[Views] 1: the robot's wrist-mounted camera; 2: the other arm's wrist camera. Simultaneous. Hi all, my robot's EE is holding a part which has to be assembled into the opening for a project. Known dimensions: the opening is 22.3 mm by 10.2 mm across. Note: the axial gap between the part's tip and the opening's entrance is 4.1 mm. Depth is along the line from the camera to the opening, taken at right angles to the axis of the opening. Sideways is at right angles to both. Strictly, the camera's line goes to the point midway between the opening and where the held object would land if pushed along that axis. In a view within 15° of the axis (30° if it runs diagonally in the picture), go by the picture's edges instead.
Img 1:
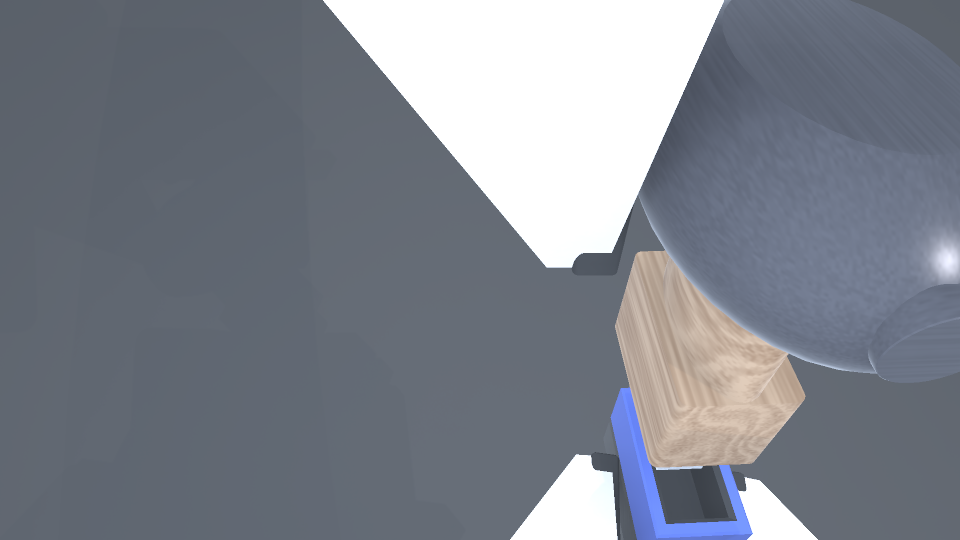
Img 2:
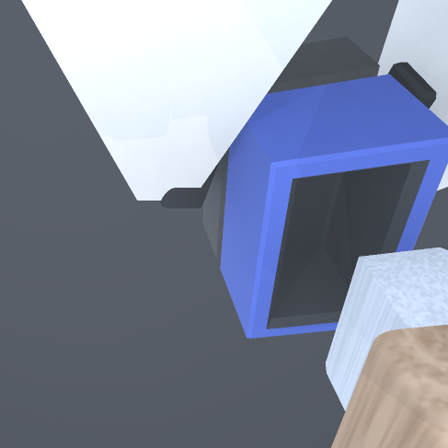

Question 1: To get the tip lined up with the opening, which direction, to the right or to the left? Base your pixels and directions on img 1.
Right

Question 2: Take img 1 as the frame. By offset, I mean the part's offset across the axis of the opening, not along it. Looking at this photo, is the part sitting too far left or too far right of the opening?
It's sitting too far left.

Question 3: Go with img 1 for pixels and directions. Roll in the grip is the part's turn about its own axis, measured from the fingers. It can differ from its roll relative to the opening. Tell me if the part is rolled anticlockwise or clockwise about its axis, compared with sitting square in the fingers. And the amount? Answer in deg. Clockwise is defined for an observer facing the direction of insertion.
2° anticlockwise

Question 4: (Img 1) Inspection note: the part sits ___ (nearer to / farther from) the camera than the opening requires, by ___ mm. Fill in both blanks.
Farther from, 1.8 mm

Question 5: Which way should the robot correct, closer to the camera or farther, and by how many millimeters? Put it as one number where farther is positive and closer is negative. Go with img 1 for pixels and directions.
-1.8 mm

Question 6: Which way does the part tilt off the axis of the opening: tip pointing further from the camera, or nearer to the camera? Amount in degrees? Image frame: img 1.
0°

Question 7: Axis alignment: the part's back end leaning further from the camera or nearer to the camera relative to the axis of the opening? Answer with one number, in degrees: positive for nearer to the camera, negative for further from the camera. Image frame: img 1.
0

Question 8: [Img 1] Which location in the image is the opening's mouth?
[681, 453]

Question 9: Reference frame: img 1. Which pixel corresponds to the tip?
[663, 418]

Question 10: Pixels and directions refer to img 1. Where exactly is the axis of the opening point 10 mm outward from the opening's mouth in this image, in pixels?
[697, 427]

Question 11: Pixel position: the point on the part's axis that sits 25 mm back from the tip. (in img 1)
[702, 337]

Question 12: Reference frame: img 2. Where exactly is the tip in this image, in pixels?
[376, 311]

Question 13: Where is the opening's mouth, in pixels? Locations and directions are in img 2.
[336, 256]

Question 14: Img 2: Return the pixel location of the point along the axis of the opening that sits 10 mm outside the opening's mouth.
[384, 334]

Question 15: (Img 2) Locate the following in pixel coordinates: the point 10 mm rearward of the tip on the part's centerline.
[430, 398]

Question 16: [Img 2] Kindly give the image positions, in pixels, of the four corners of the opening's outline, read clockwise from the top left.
[300, 184], [417, 168], [364, 315], [274, 324]

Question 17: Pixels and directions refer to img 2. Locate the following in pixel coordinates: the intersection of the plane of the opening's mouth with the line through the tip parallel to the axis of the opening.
[357, 282]

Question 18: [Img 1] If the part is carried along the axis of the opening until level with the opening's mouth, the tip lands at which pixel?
[657, 429]
